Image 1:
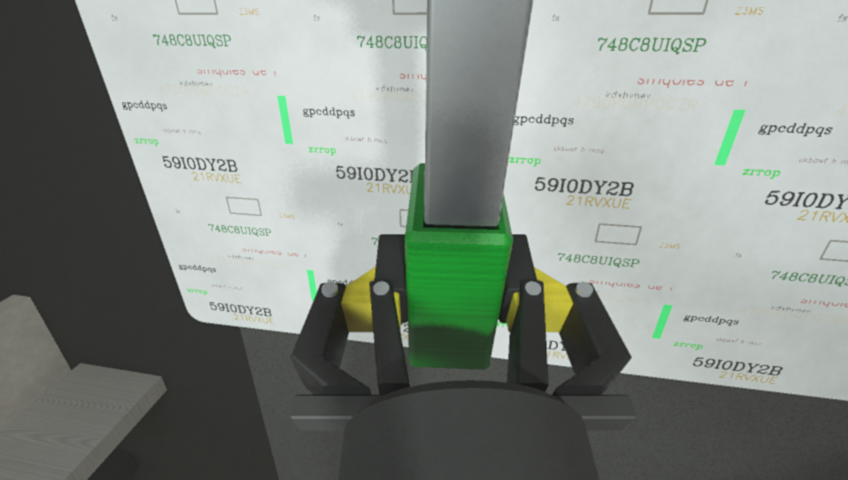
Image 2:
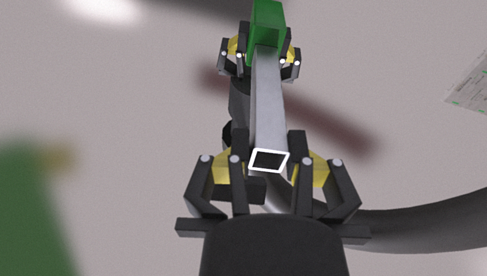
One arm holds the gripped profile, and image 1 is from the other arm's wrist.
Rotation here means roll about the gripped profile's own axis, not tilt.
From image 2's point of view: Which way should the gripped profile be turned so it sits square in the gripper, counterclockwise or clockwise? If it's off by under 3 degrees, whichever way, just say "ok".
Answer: Counterclockwise

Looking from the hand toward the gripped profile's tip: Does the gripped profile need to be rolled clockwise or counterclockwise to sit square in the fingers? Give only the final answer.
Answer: Counterclockwise

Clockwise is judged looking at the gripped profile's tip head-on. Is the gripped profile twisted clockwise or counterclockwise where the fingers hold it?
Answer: Counterclockwise

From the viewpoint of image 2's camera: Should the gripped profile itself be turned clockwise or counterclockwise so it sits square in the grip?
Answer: Counterclockwise
